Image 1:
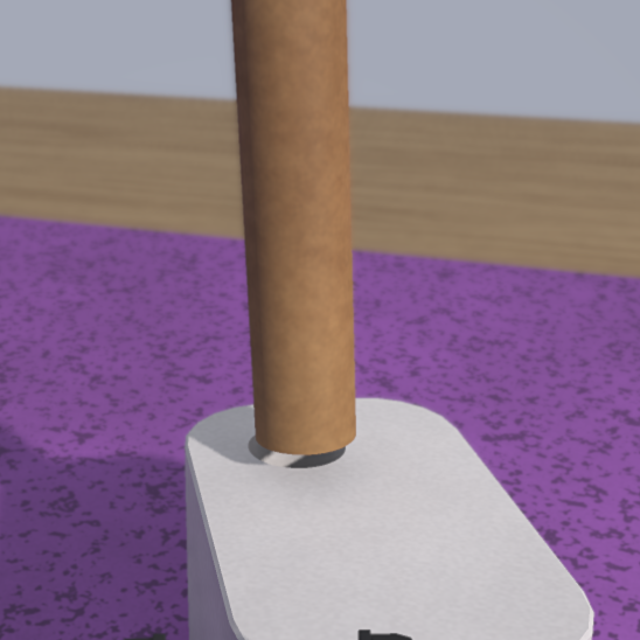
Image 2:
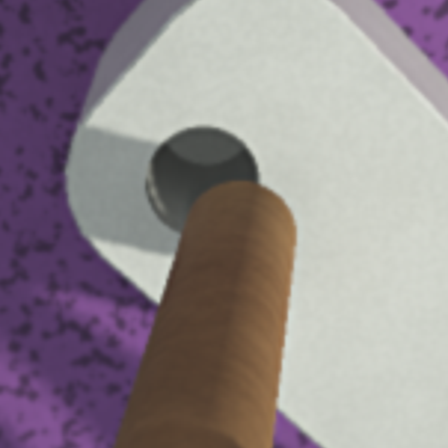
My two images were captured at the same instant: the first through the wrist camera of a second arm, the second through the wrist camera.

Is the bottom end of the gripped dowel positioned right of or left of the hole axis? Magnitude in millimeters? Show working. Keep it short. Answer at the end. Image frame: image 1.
Tip at (305,434), hole at (296,445)
Gap along the axis ≈ 4.6 mm
Pushed straight in, it lands at (304,467)
Its miss has a component of 8.6 px right
Scale that way ≈ 7.76 px/mm
Offset = 8.6 / 7.76 = 1.1 mm
Final answer: 1.1 mm right

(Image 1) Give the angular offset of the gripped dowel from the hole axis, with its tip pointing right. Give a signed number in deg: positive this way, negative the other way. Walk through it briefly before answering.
Tip at (305,434)
30 mm back along its center line: (296,194)
If it were straight, that would be at (312,196)
The difference has a component of 16.0 px left
At about 8.75 px/mm, that's 16.0 / 8.75 = 1.8 mm
Its tail end leans asin(1.8 / 30) = 3° that way, so its tip points right
Final answer: +3

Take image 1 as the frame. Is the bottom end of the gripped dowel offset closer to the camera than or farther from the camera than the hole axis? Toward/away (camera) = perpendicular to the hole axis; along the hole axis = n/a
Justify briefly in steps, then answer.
Image 1: tip at (305,434), hole at (296,445)
Image 2: tip at (239,236), hole at (202,183)
Let g be the gap along the axis, d the offset away from image 1's camera, and s the offset to the right in image 1
s ≈ 1.1 mm
In image 1 it looks 1.4 mm out along the axis: 0.9 g + 0.44 d = 1.4
In image 2 it looks 5.4 mm out along the axis: 0.33 g - 0.74 d - 0.58 s = 5.4
Solving: g = 4.6 mm, d = -6.1 mm
Final answer: closer

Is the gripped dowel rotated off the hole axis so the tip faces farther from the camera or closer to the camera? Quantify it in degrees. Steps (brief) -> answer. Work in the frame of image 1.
If it were straight, the gripped dowel would be seen about 65° from end-on
It's seen about 67° from end-on
Its tail end leans 67 - 65 = 2° farther from the camera, so its tip points closer to the camera
Final answer: 2° closer

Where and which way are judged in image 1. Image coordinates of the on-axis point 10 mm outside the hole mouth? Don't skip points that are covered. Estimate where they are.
(298,375)

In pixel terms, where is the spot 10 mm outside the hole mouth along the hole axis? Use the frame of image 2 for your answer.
(199,216)

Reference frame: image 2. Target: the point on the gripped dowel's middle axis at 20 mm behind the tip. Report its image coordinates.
(223,311)

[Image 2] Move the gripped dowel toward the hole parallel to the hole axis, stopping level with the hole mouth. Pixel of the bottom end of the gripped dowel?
(239,221)
